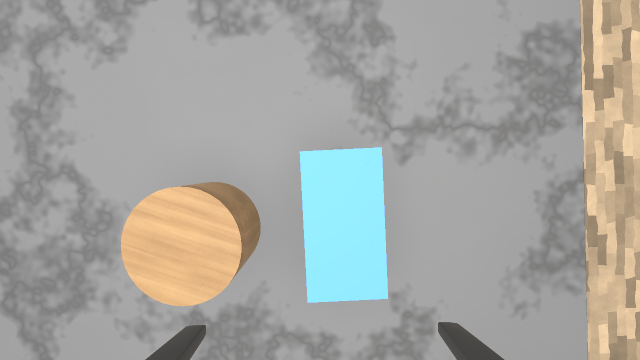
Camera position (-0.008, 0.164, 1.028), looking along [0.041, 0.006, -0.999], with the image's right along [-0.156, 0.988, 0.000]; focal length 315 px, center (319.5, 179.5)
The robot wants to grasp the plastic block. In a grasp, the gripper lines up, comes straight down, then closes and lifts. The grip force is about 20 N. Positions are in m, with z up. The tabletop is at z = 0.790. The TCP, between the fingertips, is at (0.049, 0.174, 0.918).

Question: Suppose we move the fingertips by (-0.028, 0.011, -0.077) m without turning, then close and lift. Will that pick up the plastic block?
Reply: No.

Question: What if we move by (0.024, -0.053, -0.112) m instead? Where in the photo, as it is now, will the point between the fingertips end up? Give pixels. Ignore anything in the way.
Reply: (241, 269)

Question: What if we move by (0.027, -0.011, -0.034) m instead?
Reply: (289, 344)
